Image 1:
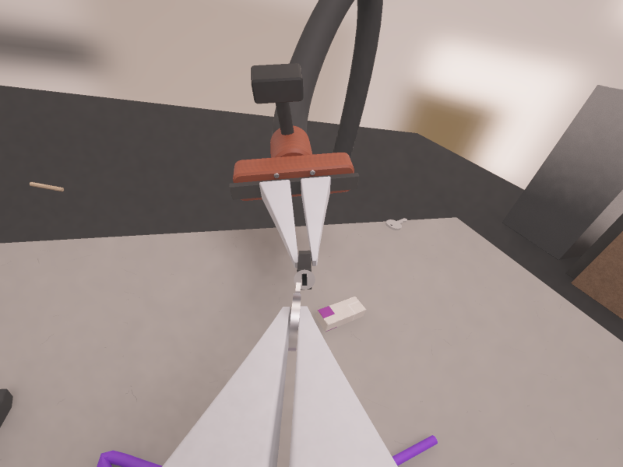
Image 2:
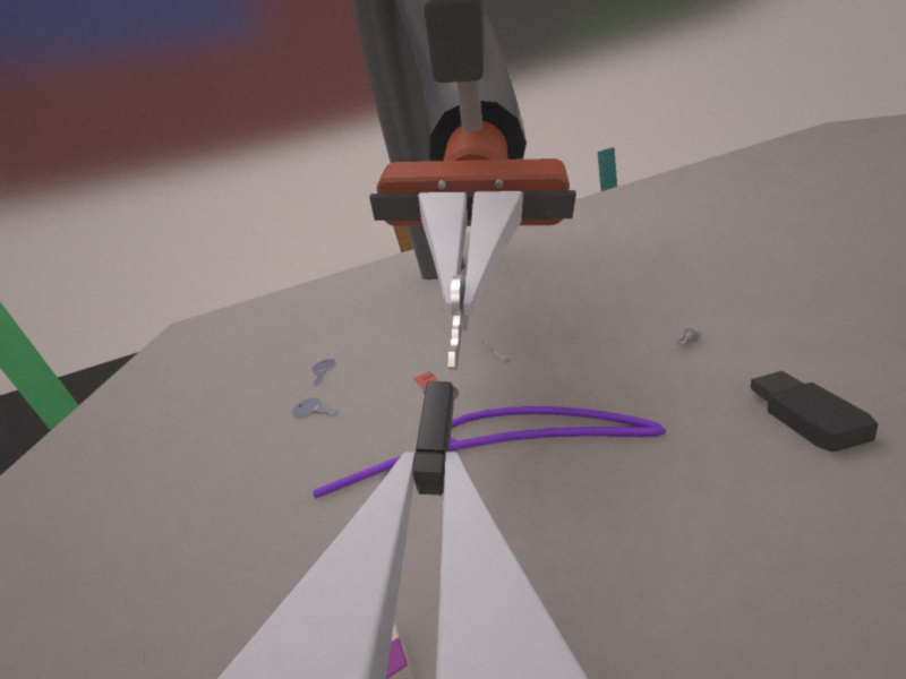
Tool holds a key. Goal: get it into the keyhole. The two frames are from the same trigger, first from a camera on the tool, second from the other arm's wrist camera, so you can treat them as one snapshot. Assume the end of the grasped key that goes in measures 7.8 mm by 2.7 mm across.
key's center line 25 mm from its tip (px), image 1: (296, 305)
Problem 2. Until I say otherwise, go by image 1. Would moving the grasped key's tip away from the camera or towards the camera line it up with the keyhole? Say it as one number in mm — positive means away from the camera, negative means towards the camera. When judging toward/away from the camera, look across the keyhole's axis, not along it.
+2
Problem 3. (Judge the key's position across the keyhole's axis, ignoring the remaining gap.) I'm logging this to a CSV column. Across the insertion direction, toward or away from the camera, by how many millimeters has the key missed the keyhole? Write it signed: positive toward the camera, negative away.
2
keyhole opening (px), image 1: (304, 279)
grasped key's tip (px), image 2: (451, 368)
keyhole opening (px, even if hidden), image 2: (440, 392)
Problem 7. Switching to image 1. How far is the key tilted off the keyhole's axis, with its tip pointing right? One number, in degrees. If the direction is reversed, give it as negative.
+1
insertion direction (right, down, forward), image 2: [-0.08, 0.71, -0.70]
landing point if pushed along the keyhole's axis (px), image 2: (449, 389)
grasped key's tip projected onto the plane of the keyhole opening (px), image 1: (299, 276)
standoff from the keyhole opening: 10 mm
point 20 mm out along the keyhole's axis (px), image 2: (446, 353)
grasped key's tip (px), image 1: (298, 284)
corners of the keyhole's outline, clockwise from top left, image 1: (301, 273), (306, 273), (307, 285), (302, 285)
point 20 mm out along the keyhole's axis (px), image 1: (304, 294)
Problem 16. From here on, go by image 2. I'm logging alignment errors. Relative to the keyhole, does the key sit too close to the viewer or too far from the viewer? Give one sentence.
It sits too close to the viewer.
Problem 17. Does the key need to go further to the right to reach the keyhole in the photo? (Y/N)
N
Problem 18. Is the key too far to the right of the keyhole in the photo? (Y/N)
Y
